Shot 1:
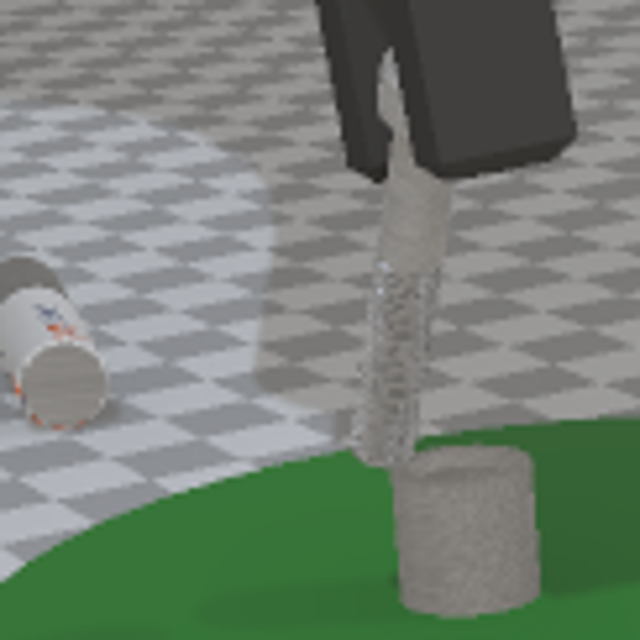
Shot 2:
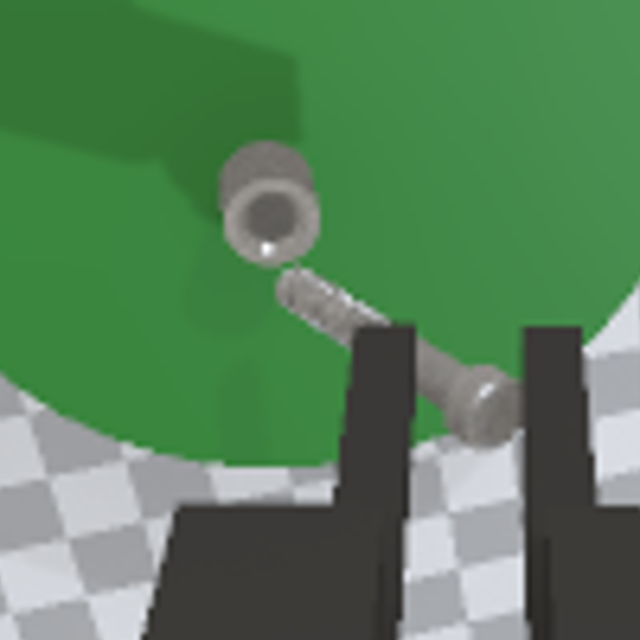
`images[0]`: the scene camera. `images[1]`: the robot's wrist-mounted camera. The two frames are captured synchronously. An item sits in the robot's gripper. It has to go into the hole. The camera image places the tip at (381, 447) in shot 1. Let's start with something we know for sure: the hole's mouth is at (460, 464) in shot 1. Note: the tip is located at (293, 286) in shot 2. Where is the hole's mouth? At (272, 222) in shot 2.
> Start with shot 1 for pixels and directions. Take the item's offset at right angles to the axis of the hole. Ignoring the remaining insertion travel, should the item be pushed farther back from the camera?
Yes.
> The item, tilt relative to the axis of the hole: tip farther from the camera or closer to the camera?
Farther
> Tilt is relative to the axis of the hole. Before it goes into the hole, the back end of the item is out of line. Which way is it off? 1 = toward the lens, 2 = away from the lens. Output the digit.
1
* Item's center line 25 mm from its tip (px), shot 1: (420, 186)
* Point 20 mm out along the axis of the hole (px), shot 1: (440, 206)
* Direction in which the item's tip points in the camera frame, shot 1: [-0.06, 0.76, 0.65]
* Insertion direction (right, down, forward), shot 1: [0.10, 0.97, 0.24]
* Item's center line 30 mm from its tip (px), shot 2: (461, 393)
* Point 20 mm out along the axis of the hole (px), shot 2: (287, 309)
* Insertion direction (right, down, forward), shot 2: [-0.21, -0.45, 0.87]
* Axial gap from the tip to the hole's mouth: 2.9 mm
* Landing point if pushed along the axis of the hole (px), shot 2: (291, 274)
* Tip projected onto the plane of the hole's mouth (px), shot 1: (384, 484)
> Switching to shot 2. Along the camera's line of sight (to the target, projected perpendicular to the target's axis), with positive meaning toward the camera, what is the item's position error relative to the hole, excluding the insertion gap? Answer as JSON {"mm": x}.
{"mm": -6.8}
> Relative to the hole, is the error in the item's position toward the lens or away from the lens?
Away from the lens
